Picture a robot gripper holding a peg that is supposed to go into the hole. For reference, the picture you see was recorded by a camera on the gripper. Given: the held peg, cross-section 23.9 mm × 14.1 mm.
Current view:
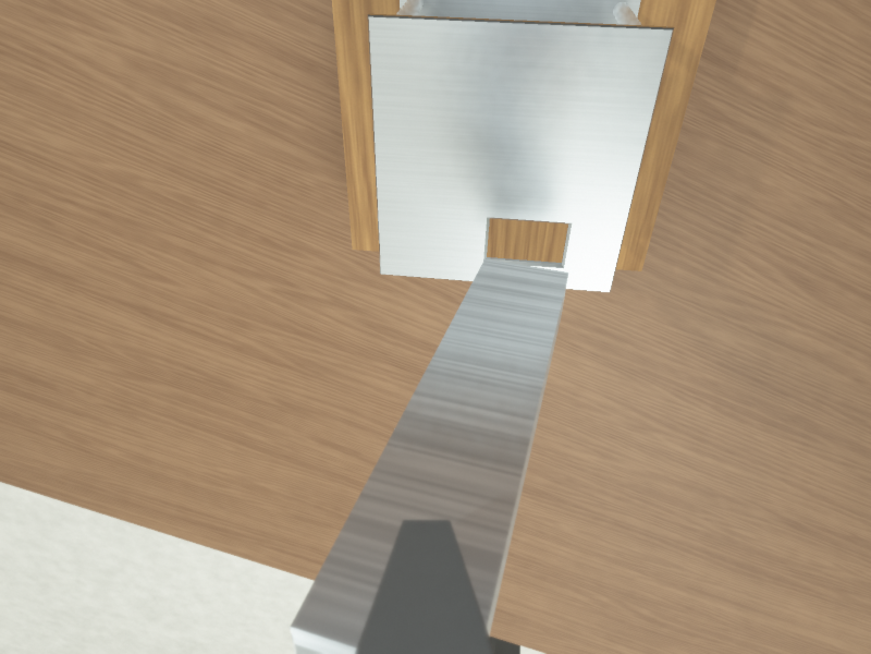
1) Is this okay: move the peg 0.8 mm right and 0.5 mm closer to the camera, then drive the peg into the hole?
Not yet. Tilt the peg's tail end 9.1 degrees right and 7.7 degrees farther from the camera, pivoting on its tip. Then make that move, and guide it straight in.

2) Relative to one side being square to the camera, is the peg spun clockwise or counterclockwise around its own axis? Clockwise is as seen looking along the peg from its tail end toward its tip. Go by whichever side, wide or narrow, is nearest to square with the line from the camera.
Counterclockwise

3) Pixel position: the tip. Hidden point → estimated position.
(523, 285)

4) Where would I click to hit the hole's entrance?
(526, 243)

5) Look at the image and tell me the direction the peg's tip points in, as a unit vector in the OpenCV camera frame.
[0.28, -0.50, 0.82]

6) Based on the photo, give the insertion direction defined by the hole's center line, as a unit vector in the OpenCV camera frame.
[0.12, -0.62, 0.78]

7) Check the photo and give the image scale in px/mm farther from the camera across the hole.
2.7

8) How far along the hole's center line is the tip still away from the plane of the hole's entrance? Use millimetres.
23.3 mm

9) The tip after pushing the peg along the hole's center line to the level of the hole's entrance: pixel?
(523, 244)
